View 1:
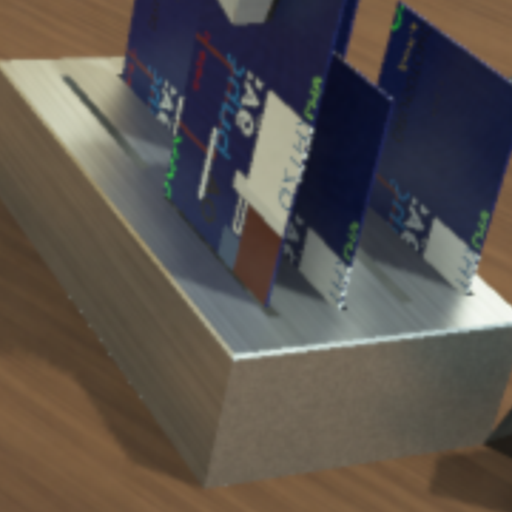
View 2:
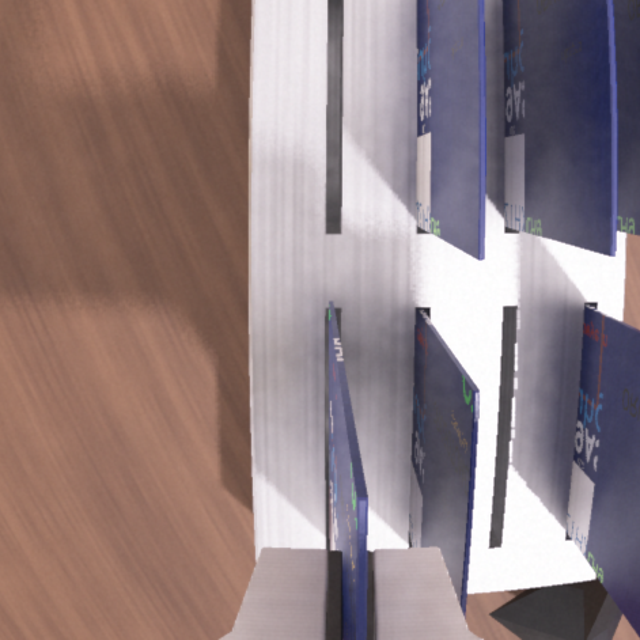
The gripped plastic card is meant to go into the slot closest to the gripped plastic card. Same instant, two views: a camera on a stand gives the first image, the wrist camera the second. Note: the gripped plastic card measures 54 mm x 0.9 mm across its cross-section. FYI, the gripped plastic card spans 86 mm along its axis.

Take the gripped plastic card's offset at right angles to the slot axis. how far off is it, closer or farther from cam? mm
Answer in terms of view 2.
closer, 2.6 mm
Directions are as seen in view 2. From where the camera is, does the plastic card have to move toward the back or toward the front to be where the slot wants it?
back
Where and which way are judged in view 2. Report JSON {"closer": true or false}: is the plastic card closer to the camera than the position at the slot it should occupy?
{"closer": true}
